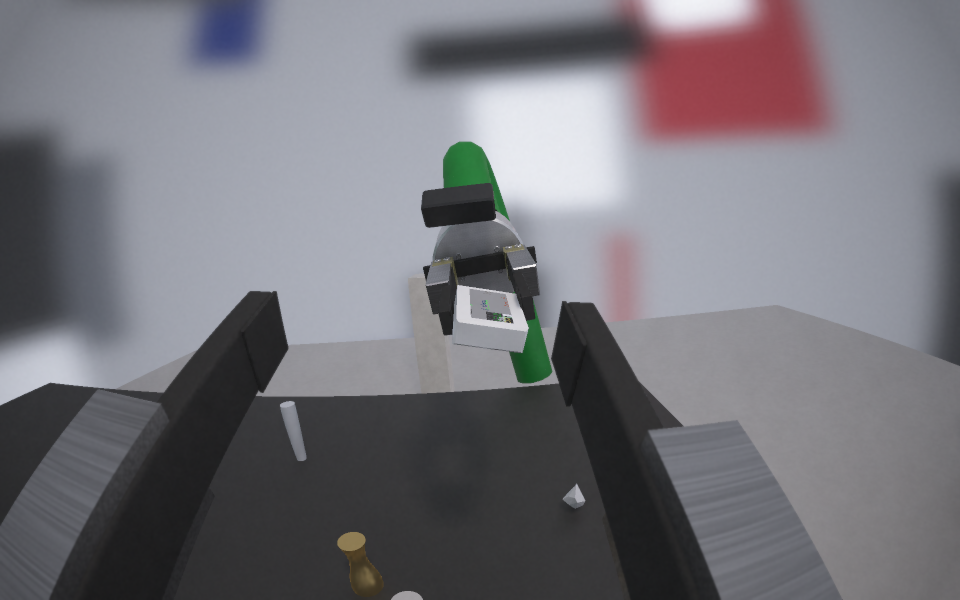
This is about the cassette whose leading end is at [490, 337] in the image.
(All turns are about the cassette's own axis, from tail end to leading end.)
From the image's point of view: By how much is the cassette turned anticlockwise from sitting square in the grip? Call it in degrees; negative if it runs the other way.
-20

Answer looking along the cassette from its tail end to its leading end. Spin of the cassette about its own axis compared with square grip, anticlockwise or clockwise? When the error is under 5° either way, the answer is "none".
anticlockwise

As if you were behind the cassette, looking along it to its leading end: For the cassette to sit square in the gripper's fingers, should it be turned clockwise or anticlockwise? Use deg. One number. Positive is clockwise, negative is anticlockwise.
+20
